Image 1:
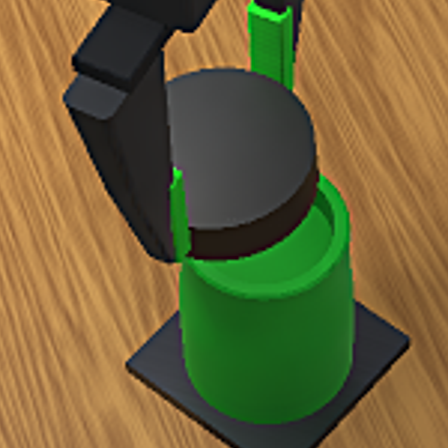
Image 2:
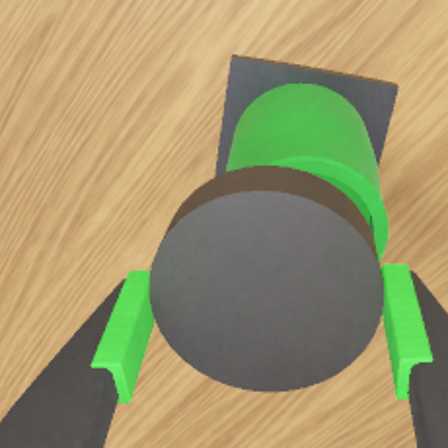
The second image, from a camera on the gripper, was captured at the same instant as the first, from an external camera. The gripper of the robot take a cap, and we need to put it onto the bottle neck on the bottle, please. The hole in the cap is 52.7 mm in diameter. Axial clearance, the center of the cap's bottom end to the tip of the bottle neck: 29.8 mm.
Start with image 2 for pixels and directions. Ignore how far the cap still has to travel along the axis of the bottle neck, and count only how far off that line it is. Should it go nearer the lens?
No
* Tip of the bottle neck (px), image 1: [264, 224]
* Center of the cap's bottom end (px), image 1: [222, 180]
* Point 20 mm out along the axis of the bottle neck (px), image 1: [263, 186]
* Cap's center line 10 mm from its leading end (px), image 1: [218, 159]
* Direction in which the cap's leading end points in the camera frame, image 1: [0.07, 0.54, 0.84]
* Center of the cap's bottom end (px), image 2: [269, 267]
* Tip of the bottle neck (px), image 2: [304, 236]
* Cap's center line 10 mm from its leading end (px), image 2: [266, 286]
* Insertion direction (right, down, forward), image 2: [0.02, -0.59, 0.81]
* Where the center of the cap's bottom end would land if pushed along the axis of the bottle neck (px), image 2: [272, 213]
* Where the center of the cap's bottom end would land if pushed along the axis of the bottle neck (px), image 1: [226, 237]
